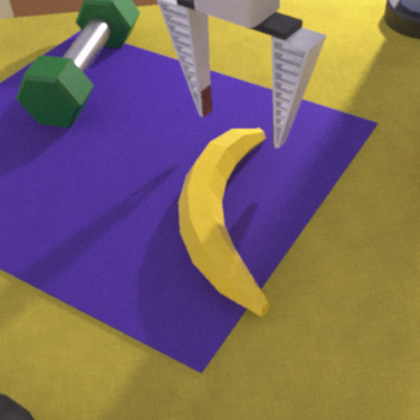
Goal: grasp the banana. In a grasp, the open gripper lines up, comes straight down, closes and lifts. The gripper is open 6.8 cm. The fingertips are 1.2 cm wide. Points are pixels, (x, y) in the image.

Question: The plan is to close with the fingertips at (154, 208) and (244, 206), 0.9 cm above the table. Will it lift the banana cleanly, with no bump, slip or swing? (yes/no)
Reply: yes
